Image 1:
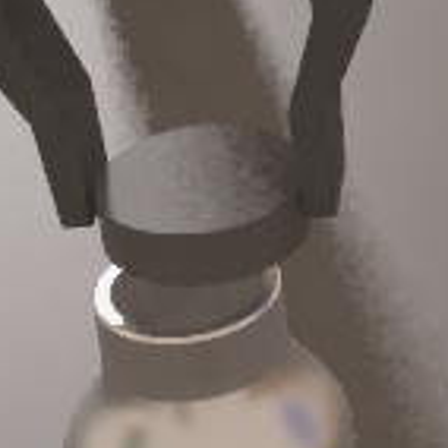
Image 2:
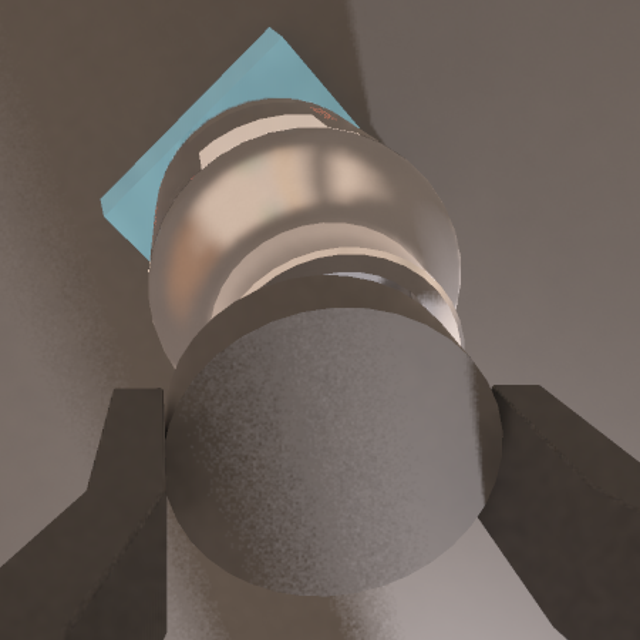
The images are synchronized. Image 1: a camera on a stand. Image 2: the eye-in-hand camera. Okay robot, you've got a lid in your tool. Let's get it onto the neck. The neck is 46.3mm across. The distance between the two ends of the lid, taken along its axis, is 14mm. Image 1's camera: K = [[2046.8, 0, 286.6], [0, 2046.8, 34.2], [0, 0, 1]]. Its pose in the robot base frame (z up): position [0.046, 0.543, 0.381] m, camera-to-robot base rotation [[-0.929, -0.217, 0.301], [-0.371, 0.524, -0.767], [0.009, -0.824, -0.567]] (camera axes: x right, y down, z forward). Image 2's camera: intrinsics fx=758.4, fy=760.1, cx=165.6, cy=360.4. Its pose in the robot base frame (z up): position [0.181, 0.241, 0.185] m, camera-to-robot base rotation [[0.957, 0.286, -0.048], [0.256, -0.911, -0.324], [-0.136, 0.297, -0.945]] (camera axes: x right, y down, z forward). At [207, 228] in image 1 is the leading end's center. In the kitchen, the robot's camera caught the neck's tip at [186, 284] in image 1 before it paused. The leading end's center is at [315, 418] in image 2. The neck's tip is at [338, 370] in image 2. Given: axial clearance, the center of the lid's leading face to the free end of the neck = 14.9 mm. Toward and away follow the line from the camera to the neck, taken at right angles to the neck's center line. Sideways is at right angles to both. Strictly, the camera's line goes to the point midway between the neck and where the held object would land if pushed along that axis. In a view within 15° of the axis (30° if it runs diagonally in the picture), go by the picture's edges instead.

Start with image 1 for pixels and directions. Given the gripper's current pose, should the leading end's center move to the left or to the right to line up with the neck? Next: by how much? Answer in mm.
Left, 7.0 mm

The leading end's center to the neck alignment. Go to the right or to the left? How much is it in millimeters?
Left, 7.0 mm
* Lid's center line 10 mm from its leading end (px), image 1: [202, 192]
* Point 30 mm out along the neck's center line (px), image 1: [171, 178]
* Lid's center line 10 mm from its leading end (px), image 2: [325, 450]
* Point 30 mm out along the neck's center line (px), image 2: [378, 457]
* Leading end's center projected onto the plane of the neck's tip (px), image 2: [301, 379]
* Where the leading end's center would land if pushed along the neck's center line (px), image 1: [214, 280]
